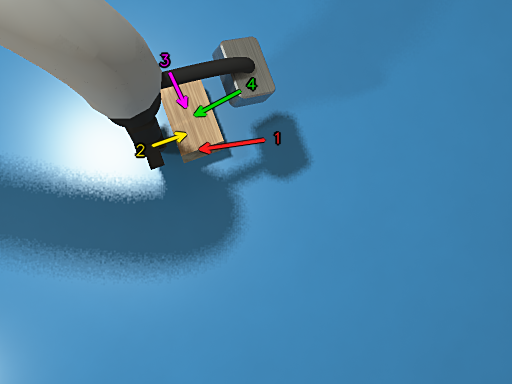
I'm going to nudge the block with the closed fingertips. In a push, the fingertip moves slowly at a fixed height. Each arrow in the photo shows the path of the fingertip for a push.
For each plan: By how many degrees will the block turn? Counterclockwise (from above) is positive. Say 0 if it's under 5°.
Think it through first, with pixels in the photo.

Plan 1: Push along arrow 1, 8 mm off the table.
Center of mass: (191, 119)
Path: (263, 140) to (200, 149)
Looking along the push, its line passes 32 mm left of the center of mass.
Pushing on the left turns it clockwise.
Answer: -29
